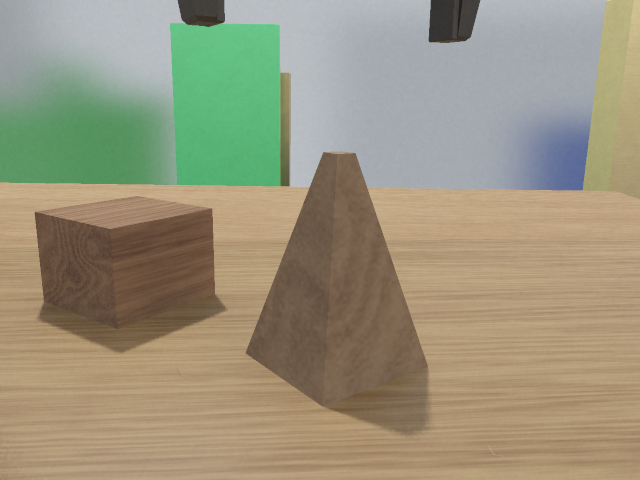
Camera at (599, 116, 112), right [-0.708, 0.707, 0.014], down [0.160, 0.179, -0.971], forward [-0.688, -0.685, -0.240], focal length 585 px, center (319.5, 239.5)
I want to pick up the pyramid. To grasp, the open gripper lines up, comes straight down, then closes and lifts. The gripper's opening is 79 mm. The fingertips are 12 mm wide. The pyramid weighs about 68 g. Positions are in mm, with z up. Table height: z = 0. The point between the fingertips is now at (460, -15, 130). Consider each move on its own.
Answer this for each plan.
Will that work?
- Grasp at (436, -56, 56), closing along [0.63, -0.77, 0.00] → Yes
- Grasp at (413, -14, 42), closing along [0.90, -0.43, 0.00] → No
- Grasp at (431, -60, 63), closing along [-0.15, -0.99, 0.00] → Yes
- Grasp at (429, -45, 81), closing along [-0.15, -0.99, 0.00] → Yes
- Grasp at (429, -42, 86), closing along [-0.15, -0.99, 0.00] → Yes
